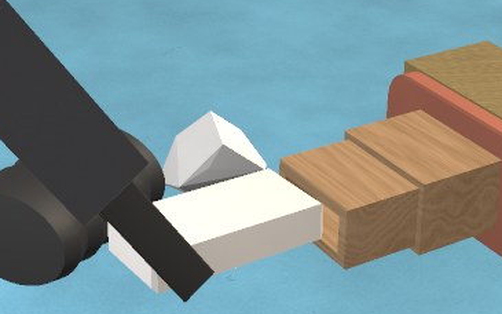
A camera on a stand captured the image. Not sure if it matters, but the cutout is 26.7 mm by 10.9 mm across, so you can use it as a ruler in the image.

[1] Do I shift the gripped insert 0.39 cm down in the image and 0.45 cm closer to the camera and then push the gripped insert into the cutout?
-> No. Turn the gripped insert 3° clockwise, as seen from its rear end. Then make that move, and guide it straight in.
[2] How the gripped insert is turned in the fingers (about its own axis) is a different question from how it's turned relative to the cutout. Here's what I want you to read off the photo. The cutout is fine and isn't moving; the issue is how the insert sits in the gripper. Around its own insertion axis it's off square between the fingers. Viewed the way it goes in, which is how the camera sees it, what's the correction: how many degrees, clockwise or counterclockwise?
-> 3 degrees clockwise
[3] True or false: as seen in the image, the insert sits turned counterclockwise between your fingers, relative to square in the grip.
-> True
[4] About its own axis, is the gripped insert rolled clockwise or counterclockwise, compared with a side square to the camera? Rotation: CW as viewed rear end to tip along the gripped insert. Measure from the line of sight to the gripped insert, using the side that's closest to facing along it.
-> clockwise
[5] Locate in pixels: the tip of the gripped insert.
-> [298, 201]
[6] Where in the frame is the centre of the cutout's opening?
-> [310, 212]
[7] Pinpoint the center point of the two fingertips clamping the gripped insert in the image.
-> [168, 256]
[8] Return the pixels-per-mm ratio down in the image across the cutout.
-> 3.7
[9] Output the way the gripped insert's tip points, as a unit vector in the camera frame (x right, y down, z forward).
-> [0.81, -0.14, 0.57]
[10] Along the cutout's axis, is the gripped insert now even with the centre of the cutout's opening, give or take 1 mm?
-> yes
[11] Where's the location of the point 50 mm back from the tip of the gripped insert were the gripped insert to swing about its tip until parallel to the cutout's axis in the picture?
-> [136, 250]
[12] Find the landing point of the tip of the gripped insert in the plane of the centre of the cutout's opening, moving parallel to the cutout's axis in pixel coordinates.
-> [298, 201]
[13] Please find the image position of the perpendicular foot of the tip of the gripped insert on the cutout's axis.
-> [309, 213]
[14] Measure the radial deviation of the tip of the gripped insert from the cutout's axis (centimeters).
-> 0.60 cm
